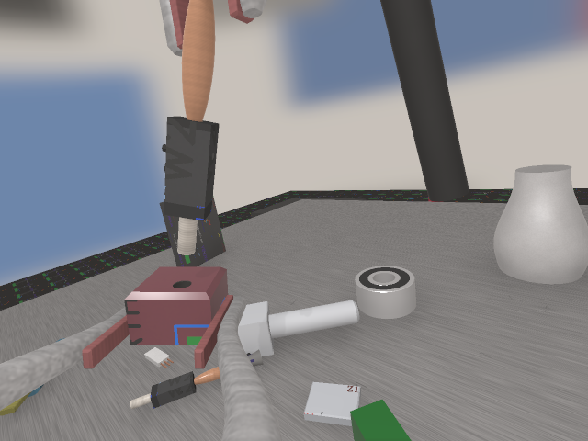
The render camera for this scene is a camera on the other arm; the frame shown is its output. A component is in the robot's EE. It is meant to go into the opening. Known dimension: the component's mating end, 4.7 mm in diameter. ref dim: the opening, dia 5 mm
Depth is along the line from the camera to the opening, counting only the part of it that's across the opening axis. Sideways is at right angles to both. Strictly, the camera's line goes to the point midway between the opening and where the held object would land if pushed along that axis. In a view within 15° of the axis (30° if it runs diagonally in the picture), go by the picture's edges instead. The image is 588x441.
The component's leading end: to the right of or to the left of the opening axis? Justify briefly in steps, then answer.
Tip at (186, 251), opening at (182, 284)
Gap along the axis ≈ 11.1 mm
Pushed straight in, it lands at (189, 287)
Its miss has a component of 7.0 px to the right
Scale that way ≈ 3.65 px/mm
Offset = 7.0 / 3.65 = 1.9 mm
=> Right

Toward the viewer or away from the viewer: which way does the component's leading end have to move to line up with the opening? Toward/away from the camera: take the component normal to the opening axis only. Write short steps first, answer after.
Tip at (186, 251), opening at (182, 284)
Gap along the axis ≈ 11.1 mm
Pushed straight in, it lands at (189, 287)
Its miss has a component of 4.5 px toward the viewer
Scale that way ≈ 1.44 px/mm
Offset = 4.5 / 1.44 = 3.1 mm
=> Away

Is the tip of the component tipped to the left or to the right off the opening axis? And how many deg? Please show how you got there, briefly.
Tip at (186, 251)
50 mm back along its center line: (198, 53)
If it were straight, that would be at (169, 55)
The difference has a component of 28.1 px to the right
At about 4.57 px/mm, that's 28.1 / 4.57 = 6.1 mm
Its tail end leans asin(6.1 / 50) = 7° that way, so its tip points to the left
=> 7 degrees left

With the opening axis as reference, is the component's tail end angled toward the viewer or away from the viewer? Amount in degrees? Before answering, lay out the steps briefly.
If it were straight, the component would be seen about 71° from end-on
It's seen about 62° from end-on
Its tail end leans 71 - 62 = 9° toward the viewer, so its tip points away from the viewer
=> 9 degrees toward
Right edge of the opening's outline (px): (191, 283)
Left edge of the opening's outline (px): (173, 285)
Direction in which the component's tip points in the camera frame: [-0.18, 0.92, 0.34]
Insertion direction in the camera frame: [0.00, 0.97, 0.24]
